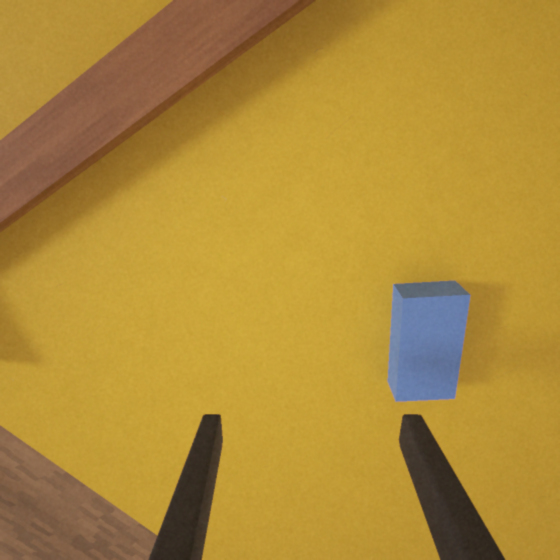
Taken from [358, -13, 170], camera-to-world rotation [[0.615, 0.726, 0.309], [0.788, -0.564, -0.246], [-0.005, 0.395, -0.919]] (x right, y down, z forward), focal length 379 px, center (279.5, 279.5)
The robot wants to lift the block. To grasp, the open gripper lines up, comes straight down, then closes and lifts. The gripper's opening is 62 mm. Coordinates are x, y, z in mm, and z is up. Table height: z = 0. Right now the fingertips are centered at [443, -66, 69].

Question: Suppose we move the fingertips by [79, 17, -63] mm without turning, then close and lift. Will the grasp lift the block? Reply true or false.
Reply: false

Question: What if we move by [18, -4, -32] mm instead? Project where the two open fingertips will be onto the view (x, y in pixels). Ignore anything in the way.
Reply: [251, 402] and [392, 402]

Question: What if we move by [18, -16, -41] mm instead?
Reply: [234, 400] and [366, 400]

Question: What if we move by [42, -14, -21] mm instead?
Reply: [267, 463] and [407, 463]

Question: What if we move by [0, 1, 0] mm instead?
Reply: [223, 426] and [402, 426]
